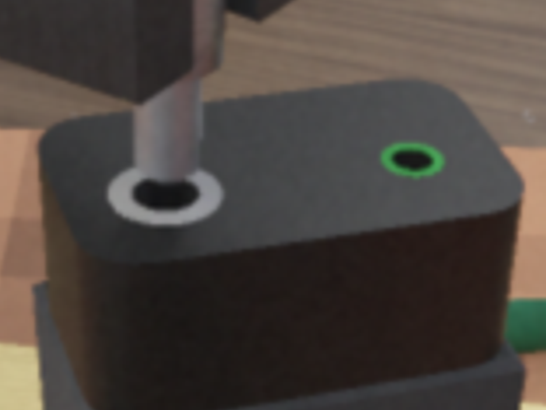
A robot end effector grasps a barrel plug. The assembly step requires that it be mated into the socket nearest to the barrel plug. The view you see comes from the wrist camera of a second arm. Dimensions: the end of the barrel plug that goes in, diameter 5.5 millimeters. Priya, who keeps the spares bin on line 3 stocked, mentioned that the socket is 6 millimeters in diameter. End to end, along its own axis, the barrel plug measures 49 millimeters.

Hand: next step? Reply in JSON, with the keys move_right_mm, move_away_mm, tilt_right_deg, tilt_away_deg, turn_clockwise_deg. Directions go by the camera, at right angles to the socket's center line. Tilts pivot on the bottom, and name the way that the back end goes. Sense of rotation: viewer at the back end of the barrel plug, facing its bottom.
{"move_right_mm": -0.2, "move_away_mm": 0.0, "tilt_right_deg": -1, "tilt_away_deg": 1, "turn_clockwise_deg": 0}
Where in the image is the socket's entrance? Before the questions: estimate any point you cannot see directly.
x=165, y=193
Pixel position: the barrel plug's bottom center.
x=167, y=171
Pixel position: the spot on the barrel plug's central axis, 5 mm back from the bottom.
x=167, y=119
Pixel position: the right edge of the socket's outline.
x=200, y=193
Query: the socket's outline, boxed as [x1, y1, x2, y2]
[130, 175, 200, 212]
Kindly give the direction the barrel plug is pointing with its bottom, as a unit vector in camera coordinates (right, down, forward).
[-0.08, 0.73, 0.68]
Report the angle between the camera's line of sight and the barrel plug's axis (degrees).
58 degrees
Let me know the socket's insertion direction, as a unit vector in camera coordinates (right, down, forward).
[-0.06, 0.74, 0.67]
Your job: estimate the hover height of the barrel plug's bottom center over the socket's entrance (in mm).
2.2 mm
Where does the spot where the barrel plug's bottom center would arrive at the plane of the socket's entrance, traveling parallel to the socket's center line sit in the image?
x=167, y=193
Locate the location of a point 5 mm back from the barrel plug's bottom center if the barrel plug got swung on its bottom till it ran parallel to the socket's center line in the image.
x=166, y=119
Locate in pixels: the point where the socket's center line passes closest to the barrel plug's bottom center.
x=165, y=171
